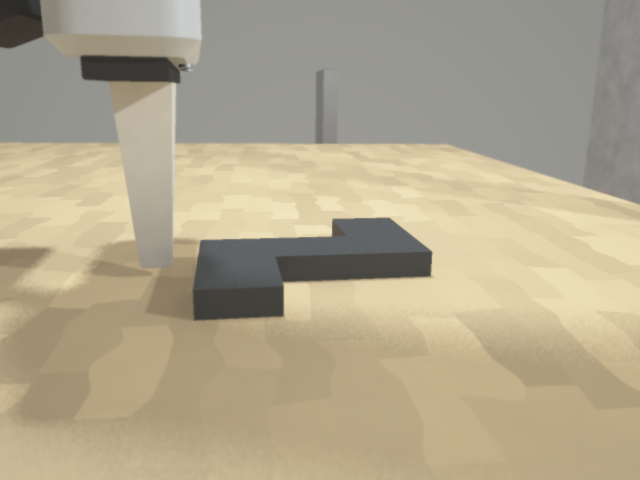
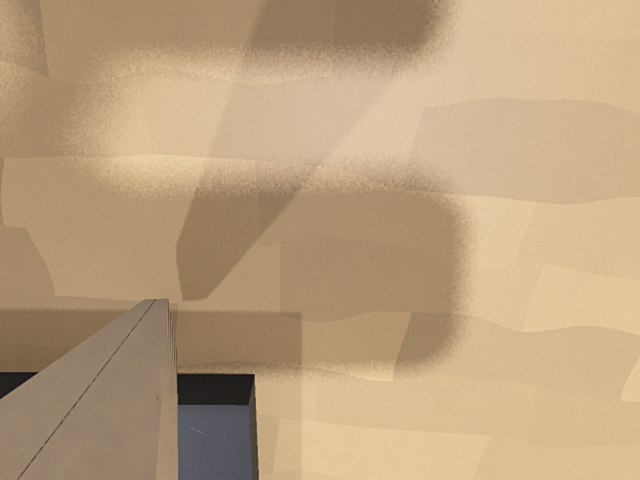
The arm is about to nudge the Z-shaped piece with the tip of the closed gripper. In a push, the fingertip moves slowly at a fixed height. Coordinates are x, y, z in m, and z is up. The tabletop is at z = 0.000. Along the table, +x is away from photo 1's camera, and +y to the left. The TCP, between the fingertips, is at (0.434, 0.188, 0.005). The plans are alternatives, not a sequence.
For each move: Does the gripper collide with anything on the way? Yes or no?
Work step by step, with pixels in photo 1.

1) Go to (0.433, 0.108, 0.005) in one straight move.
Path of the gripper's tip: (156, 266) to (364, 269)
Height above the table: 0.005 m to 0.005 m
After 0.010 m, a finger hits the Z-shaped piece at (198, 254).
Answer: Yes

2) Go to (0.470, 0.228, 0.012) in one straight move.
Path of the gripper's tip: (156, 266) to (87, 226)
Height above the table: 0.005 m to 0.012 m
Nothing is in the way.
Answer: No

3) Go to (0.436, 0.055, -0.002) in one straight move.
Path of the gripper's tip: (156, 266) to (496, 284)
Height above the table: 0.005 m to -0.002 m
After 0.010 m, a finger hits the Z-shaped piece at (199, 254).
Answer: Yes
